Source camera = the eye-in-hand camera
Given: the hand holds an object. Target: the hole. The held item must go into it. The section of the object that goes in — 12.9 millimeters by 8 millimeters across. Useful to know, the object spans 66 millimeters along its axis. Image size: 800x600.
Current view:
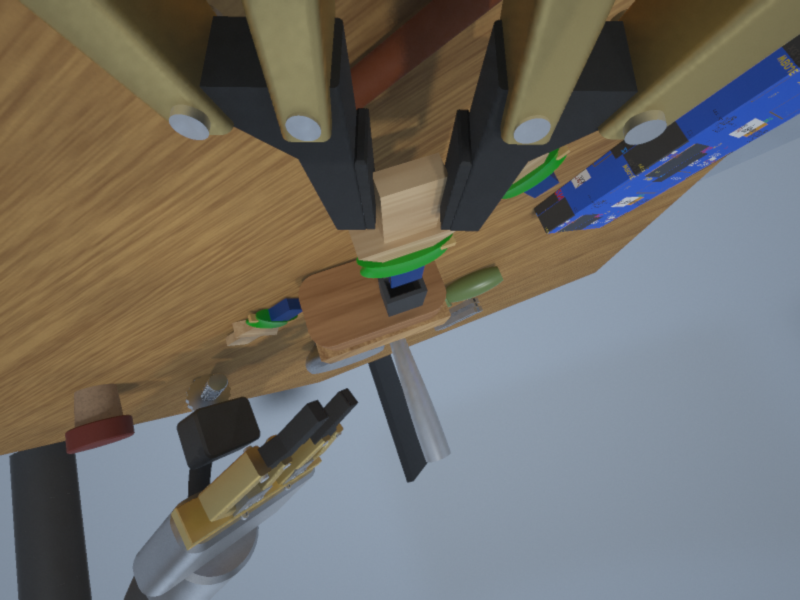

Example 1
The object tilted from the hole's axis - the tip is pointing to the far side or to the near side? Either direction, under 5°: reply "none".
none
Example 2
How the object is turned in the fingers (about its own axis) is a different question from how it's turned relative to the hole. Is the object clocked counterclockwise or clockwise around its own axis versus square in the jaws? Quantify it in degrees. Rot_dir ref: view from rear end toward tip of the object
20° counterclockwise
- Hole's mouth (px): (402, 282)
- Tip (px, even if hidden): (403, 274)
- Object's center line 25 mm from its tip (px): (404, 250)
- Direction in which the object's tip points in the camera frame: [-0.01, 0.25, 0.97]
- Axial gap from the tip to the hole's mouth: 13 mm
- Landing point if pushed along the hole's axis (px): (402, 284)
